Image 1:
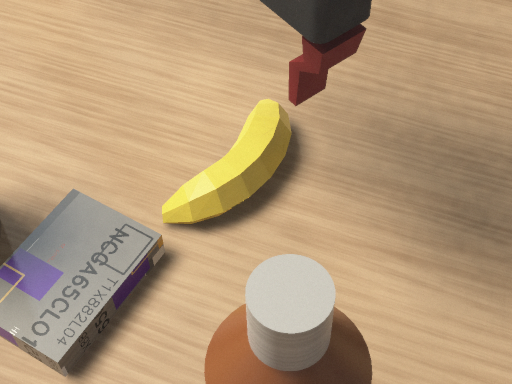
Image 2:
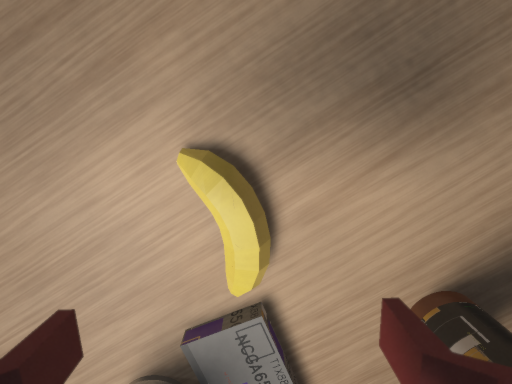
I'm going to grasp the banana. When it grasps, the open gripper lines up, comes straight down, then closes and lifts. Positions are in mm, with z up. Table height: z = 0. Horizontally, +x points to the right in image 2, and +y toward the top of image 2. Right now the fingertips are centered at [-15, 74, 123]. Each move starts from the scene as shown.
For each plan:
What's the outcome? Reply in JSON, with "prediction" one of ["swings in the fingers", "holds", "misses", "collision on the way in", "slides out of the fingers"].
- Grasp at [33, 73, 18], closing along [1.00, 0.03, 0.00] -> {"prediction": "collision on the way in"}
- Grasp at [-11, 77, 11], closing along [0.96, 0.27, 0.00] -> {"prediction": "holds"}
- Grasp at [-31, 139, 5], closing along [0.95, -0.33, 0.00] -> {"prediction": "misses"}
